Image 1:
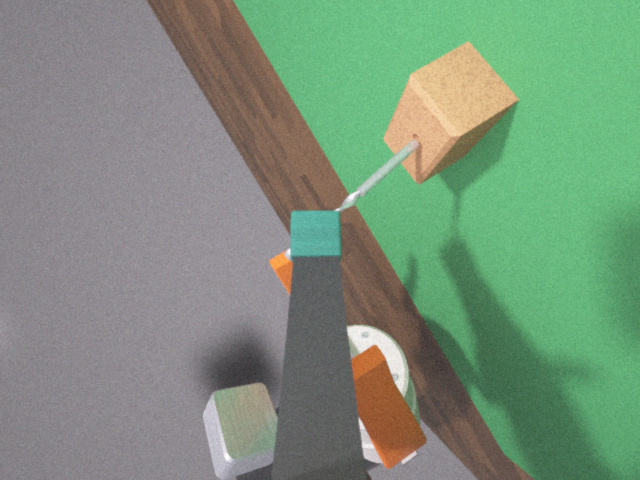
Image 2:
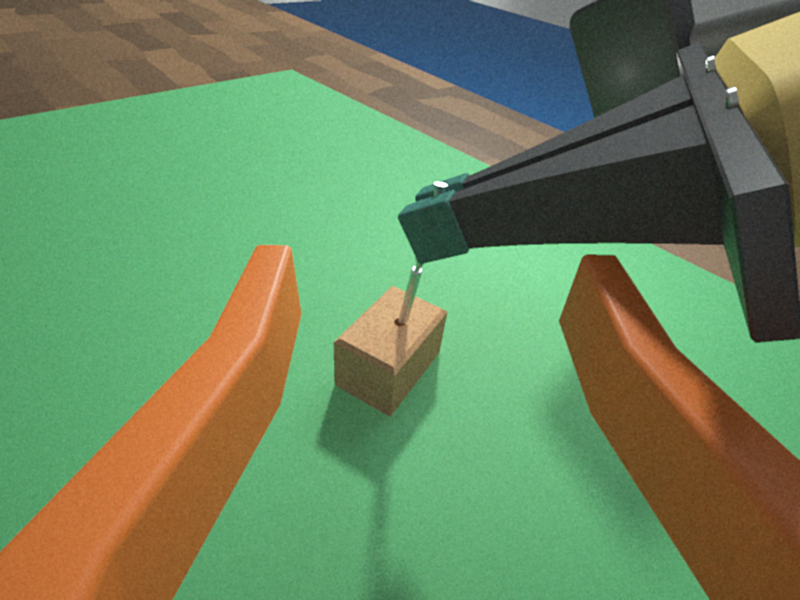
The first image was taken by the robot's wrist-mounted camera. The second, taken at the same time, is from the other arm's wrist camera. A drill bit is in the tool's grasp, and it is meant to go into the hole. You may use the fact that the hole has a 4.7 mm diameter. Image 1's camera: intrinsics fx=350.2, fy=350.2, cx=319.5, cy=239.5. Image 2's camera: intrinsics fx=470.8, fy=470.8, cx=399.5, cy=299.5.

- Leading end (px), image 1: (416, 142)
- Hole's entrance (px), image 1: (416, 139)
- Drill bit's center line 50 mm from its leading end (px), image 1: (319, 228)
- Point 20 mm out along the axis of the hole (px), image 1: (374, 164)
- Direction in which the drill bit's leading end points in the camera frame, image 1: [0.74, -0.66, 0.11]
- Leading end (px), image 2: (403, 320)
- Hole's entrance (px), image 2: (399, 322)
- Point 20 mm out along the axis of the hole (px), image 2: (403, 283)
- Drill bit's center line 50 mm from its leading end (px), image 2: (429, 226)
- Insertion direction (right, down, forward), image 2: [-0.08, 0.74, 0.66]
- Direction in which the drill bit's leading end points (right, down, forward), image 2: [-0.16, 0.63, 0.76]
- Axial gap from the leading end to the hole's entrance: 1.3 mm
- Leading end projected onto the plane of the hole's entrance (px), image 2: (402, 322)
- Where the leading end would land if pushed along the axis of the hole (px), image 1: (418, 141)

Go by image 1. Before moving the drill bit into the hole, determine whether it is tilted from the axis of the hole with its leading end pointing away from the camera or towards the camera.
Towards

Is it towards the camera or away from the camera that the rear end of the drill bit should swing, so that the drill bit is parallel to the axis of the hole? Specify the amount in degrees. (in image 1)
Towards, 3 degrees

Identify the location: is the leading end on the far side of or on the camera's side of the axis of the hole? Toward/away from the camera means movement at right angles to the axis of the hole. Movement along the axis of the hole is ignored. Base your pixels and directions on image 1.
Camera's side

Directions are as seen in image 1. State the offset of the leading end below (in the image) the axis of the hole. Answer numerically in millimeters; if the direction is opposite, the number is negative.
1.0

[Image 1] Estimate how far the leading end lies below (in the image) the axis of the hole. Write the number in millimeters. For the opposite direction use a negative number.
1.0

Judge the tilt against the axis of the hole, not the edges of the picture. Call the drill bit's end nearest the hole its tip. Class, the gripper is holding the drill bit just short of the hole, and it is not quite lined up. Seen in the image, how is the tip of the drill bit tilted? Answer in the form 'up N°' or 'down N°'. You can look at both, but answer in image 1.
up 10°

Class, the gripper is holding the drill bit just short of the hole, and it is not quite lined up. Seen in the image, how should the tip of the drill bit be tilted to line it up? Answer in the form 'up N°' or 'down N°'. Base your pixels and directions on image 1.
down 10°
